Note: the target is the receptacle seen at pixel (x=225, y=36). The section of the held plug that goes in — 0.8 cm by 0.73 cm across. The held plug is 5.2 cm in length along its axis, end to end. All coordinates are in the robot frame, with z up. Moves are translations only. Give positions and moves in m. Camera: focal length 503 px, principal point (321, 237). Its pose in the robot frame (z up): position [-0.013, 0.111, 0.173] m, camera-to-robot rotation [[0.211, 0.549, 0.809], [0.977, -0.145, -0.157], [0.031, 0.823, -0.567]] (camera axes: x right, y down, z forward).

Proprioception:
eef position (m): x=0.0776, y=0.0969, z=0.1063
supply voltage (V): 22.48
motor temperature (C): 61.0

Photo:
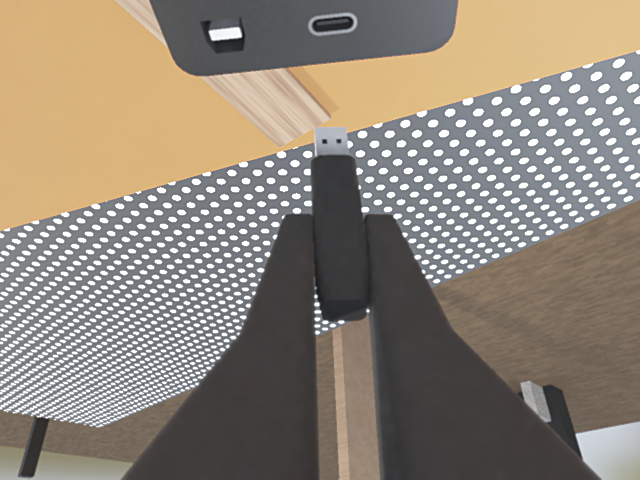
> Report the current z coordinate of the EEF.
0.1063 m

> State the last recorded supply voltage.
22.48 V

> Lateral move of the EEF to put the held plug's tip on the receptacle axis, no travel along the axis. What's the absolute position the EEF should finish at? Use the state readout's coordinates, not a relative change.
x=0.0446, y=0.0807, z=0.1063

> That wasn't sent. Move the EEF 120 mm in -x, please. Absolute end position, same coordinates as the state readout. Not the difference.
x=-0.0424, y=0.0969, z=0.1063
